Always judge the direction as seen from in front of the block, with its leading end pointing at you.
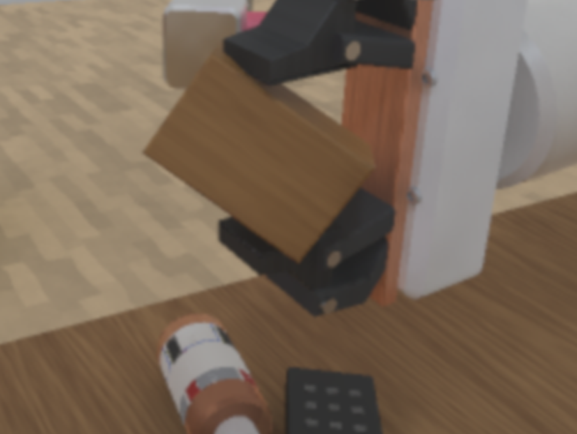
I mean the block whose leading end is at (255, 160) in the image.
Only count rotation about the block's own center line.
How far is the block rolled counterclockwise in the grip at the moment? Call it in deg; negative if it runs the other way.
-32

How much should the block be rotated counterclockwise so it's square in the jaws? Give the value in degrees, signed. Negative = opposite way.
32
